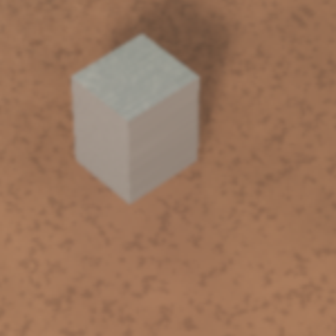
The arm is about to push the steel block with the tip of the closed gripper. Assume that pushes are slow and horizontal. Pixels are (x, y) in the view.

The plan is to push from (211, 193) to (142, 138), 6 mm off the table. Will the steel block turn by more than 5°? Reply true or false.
true
